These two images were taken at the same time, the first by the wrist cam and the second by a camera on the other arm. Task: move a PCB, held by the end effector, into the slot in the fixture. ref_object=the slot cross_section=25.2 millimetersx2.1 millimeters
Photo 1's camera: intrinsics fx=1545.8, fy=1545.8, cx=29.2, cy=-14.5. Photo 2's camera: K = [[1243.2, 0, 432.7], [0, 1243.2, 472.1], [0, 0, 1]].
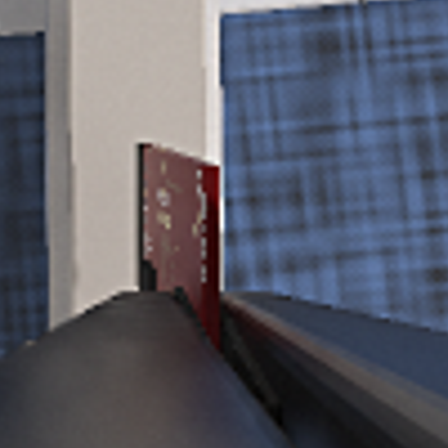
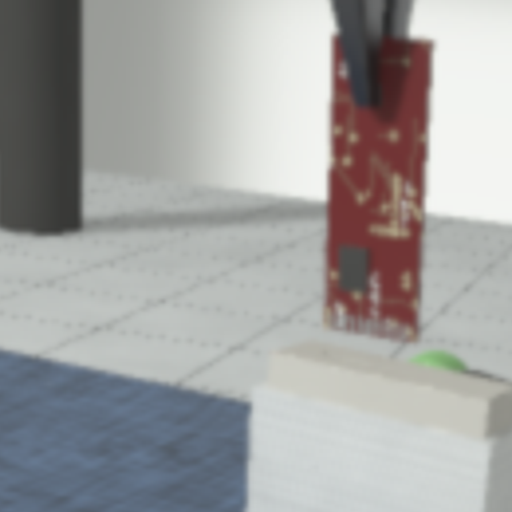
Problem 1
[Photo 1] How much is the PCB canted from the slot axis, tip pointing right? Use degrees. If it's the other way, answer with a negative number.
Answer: 0
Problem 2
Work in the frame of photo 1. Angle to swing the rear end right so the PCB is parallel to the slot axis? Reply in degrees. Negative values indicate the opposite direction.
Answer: 0
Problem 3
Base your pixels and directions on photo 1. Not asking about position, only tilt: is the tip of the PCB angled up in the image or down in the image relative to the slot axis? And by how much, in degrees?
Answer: 2° up
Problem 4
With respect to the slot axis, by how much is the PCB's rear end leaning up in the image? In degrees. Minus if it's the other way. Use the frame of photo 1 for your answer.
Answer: -2
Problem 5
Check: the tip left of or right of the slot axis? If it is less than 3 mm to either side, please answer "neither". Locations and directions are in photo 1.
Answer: neither
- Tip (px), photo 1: (149, 246)
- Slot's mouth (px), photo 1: (145, 243)
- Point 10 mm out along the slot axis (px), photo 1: (151, 247)
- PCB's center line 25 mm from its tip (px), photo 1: (167, 267)
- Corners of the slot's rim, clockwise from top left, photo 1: (135, 143), (152, 143), (155, 345), (138, 345)
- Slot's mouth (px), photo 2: (367, 363)
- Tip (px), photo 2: (370, 335)
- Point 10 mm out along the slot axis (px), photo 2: (371, 322)
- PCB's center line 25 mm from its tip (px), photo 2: (374, 227)
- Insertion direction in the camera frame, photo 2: [-0.09, 0.94, 0.34]
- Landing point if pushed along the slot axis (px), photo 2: (368, 363)
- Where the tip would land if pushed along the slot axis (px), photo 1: (145, 243)
